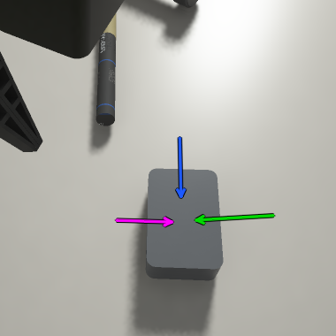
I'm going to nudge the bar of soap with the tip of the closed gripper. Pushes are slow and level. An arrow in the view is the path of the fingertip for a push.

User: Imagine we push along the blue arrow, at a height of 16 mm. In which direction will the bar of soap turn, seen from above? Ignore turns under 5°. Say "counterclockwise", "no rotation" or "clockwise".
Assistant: no rotation
